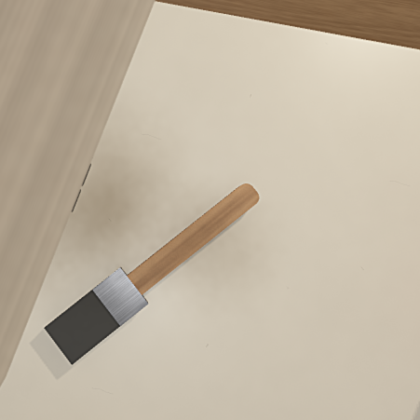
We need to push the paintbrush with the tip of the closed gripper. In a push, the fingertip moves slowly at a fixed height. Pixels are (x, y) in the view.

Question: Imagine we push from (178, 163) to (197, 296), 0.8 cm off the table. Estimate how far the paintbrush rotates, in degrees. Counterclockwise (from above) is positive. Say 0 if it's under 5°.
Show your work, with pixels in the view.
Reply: In the view, it goes mostly down.
The center of mass is at (143, 277).
The push's line passes right of the center of mass.
Pushing down, right of the center of mass, turns it clockwise.
Answer: -35
